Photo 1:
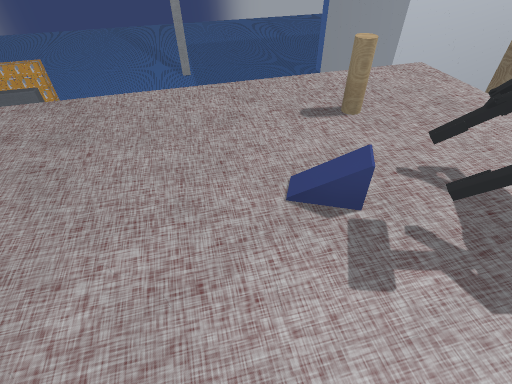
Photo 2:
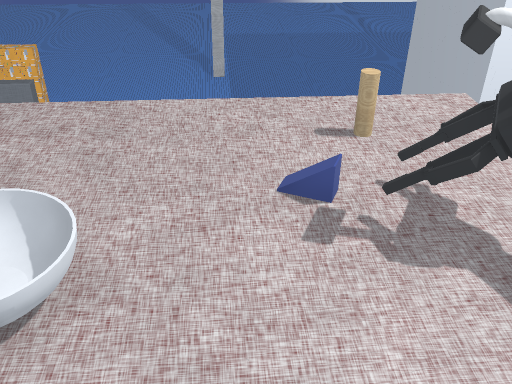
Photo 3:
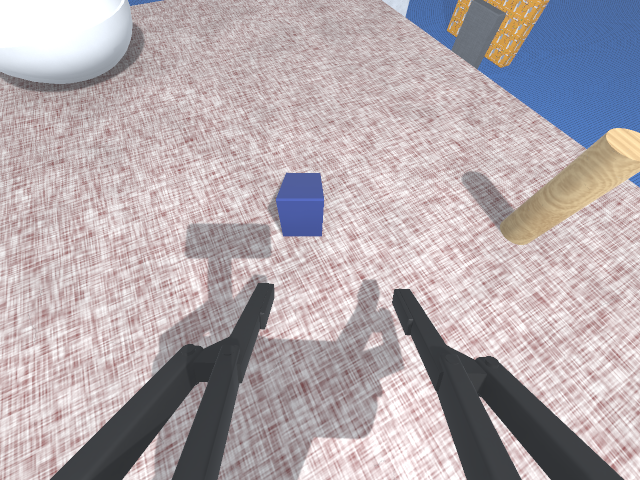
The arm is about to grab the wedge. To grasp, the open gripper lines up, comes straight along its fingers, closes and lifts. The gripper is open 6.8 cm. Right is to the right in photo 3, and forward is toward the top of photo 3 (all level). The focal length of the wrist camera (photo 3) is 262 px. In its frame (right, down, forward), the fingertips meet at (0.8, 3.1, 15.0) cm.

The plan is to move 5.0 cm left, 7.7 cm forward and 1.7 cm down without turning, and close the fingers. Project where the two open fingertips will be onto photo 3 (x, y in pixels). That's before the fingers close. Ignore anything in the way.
(220, 198) and (309, 202)

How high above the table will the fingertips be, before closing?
1.6 cm

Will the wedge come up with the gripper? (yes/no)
no

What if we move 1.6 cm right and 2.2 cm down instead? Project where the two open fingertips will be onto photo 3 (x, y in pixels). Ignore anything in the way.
(303, 301) and (408, 305)

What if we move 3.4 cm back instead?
(268, 354) and (401, 360)

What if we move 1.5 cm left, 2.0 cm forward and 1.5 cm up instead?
(247, 247) and (369, 252)
